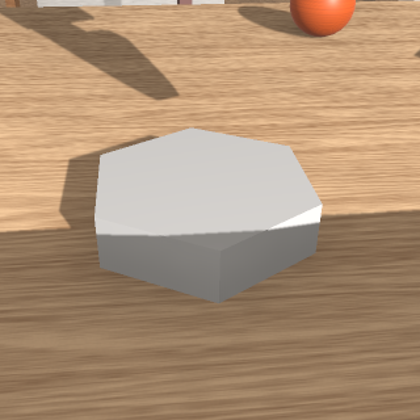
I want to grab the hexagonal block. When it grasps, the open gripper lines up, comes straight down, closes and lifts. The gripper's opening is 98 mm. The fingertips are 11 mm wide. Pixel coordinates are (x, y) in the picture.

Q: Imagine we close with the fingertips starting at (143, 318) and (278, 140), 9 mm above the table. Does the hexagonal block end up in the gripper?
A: Yes
